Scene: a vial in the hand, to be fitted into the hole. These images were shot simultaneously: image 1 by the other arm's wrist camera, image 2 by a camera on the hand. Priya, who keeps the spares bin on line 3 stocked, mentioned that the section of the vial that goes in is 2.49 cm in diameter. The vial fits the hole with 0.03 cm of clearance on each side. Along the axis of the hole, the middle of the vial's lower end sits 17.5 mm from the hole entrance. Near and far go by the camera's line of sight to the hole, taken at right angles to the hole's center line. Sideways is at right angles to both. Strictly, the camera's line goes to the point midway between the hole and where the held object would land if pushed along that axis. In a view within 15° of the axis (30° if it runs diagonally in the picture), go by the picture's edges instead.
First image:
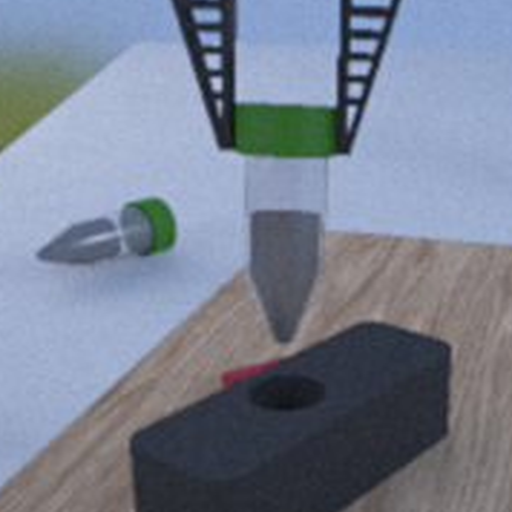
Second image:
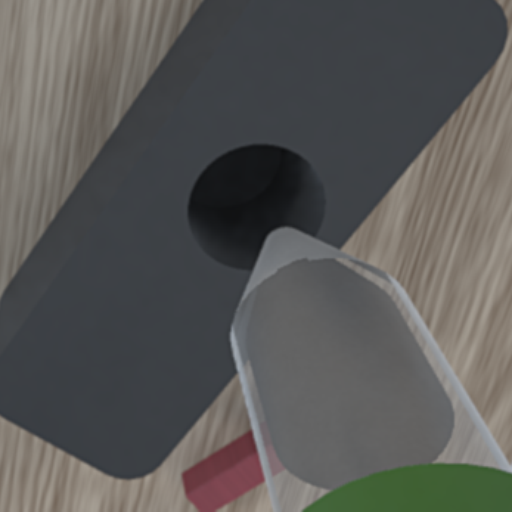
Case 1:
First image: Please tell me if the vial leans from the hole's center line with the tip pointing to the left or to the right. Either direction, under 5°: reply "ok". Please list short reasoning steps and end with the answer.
Tip at (283, 343)
50 mm back along its center line: (285, 183)
If it were straight, that would be at (279, 187)
The difference has a component of 6.2 px to the right
At about 3.39 px/mm, that's 6.2 / 3.39 = 1.8 mm
Its back end leans asin(1.8 / 50) = 2° that way, so its tip points to the left
Answer: ok
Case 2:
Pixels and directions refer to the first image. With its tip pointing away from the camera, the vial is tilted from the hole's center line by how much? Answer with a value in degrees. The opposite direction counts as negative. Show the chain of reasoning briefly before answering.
If it were straight, the vial would be seen about 66° from end-on
It's seen about 75° from end-on
Its back end leans 75 - 66 = 9° further from the camera, so its tip points nearer to the camera
Answer: -9
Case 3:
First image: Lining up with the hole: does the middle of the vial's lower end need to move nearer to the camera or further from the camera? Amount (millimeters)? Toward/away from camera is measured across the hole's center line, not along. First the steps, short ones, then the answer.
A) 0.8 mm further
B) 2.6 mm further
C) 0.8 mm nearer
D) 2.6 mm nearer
The first image: tip at (283, 343), hole at (287, 392)
The second image: tip at (284, 243), hole at (256, 208)
Let g be the gap along the axis, d the offset away from the first image's camera, and s the offset to the right in the first image
s ≈ -0.8 mm
In the first image it looks 15.3 mm out along the axis: 0.9 g + 0.44 d = 15.3
In the second image it looks 7.1 mm out along the axis: 0.43 g + 0.84 d - 0.34 s = 7.1
Solving: g = 17.4 mm, d = -0.8 mm
Answer: A
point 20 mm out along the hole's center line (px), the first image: (285, 334)
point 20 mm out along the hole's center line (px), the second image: (283, 254)
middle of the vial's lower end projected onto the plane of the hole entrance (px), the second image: (260, 204)
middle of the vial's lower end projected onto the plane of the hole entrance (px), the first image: (284, 393)
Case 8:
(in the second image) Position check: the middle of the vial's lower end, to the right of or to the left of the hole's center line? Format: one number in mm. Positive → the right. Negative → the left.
+1.1
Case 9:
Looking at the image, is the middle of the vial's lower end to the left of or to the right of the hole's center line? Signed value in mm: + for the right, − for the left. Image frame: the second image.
+1.1
